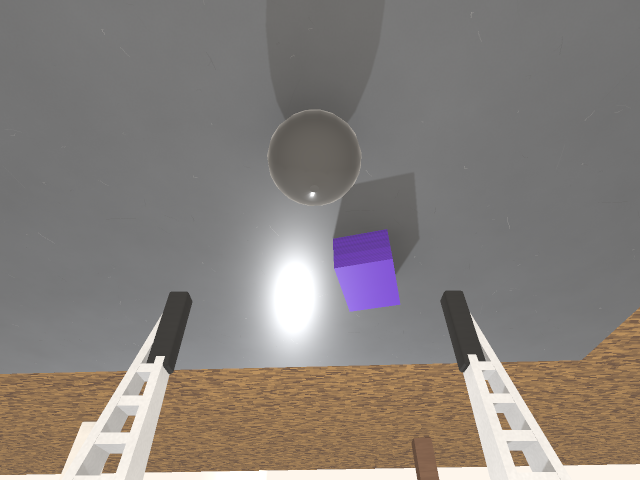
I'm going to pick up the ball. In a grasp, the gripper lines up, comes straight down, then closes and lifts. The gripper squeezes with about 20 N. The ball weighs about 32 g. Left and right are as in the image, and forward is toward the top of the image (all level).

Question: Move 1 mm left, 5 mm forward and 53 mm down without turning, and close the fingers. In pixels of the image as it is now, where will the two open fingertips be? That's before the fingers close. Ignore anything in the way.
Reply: (213, 190) and (414, 190)

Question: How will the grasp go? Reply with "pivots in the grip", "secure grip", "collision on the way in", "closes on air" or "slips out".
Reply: closes on air

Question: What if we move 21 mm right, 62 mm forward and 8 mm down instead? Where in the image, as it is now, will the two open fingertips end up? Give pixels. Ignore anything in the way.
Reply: (217, 127) and (575, 127)
